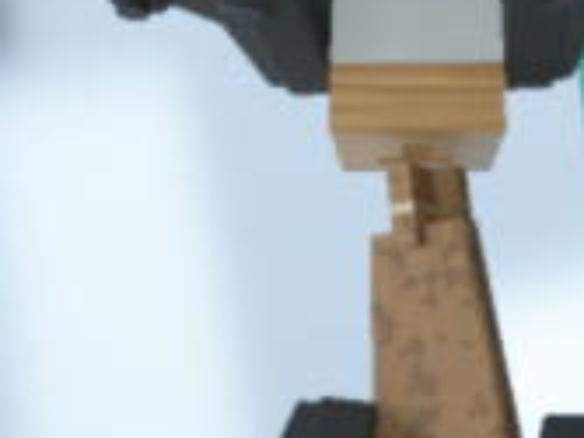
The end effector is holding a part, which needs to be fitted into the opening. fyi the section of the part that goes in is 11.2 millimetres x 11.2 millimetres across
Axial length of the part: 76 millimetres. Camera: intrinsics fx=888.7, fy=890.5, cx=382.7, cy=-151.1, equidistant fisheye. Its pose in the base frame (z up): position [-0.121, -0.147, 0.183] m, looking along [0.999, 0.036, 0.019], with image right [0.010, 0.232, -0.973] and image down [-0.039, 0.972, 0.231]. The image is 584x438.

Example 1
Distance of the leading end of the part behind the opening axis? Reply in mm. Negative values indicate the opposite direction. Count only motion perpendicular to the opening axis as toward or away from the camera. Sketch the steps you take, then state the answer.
Tip at (416, 169), opening at (416, 154)
Gap along the axis ≈ 1.7 mm
Pushed straight in, it lands at (416, 158)
Its miss has a component of 4.1 px away from the viewer
Scale that way ≈ 1.58 px/mm
Offset = 4.1 / 1.58 = 2.6 mm
Final answer: 2.6
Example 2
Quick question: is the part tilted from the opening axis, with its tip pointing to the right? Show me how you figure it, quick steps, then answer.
Tip at (416, 169)
30 mm back along its center line: (438, 367)
If it were straight, that would be at (415, 369)
The difference has a component of 22.7 px to the right
At about 7.14 px/mm, that's 22.7 / 7.14 = 3.2 mm
Its tail end leans asin(3.2 / 30) = 6° that way, so its tip points to the left
Final answer: no
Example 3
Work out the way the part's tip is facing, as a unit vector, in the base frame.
[0.58, -0.81, -0.09]
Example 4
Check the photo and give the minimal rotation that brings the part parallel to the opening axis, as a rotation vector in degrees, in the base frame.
[5, 4, 1]
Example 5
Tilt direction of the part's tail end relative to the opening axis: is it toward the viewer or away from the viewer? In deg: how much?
0°
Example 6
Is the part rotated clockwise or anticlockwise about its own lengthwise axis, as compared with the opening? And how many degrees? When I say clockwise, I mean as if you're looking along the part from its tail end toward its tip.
anticlockwise, 30°
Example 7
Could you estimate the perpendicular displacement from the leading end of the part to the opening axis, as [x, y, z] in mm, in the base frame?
[-2.1, -1.5, -0.4]
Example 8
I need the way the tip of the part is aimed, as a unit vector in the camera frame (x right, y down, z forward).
[-0.09, -0.83, 0.55]
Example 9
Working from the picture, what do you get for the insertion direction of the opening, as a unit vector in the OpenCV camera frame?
[0.01, -0.83, 0.55]
